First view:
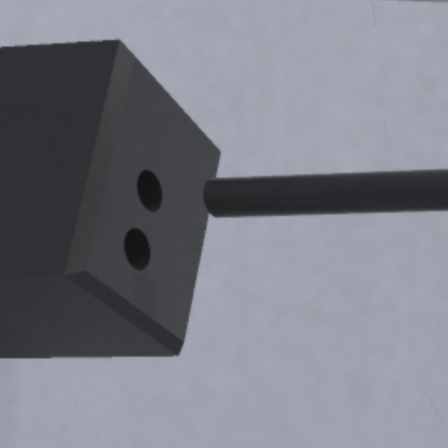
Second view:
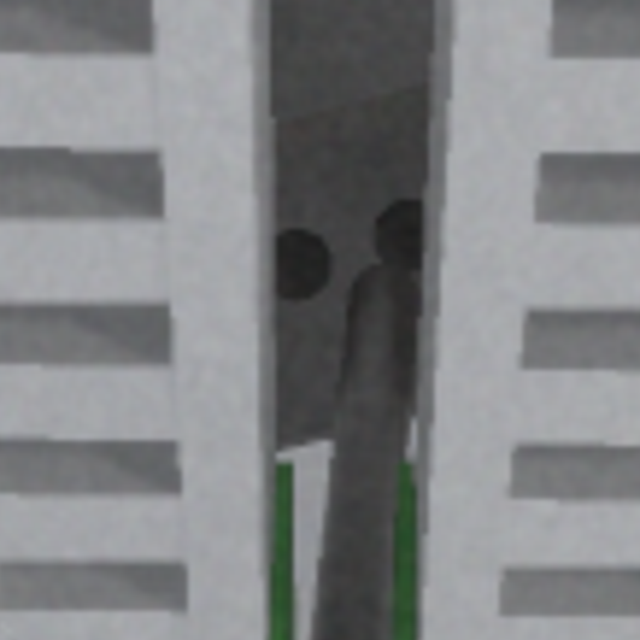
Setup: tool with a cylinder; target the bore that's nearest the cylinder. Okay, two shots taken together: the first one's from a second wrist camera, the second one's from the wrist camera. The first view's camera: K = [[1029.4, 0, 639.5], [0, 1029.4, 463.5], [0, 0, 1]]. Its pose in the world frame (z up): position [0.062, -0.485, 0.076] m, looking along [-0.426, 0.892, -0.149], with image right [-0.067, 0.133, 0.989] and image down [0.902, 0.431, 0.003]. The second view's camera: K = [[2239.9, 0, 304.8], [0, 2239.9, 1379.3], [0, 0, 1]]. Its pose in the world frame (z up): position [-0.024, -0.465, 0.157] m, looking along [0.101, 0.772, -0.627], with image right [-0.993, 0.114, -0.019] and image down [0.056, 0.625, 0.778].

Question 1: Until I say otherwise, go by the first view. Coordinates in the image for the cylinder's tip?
(215,198)

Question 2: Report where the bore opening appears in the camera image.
(149,191)

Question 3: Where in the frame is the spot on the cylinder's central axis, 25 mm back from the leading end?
(404,191)

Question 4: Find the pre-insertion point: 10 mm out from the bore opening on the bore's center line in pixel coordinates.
(224,188)

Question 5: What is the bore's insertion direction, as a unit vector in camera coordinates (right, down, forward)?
[-0.99, 0.00, 0.15]

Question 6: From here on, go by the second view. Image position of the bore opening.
(409,236)

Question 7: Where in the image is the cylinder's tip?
(384,299)

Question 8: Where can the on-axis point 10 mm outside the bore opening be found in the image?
(410,304)

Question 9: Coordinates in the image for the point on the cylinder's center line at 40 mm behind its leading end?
(355,611)

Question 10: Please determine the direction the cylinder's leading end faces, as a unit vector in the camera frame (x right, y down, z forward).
[0.06, -0.75, 0.66]

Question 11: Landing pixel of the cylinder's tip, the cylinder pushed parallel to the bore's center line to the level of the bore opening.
(384,235)

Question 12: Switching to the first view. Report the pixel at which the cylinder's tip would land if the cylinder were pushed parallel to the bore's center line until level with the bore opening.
(145,200)

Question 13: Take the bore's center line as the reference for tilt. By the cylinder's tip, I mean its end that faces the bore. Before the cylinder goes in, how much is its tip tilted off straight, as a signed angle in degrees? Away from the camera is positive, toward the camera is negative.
+3°

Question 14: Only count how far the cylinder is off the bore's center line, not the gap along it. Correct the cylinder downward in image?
No

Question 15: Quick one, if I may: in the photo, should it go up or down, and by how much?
Up, 1 mm

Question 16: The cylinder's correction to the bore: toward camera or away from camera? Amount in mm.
Away from camera, 1 mm.

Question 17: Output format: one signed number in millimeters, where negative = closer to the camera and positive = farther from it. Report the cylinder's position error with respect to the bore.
-1
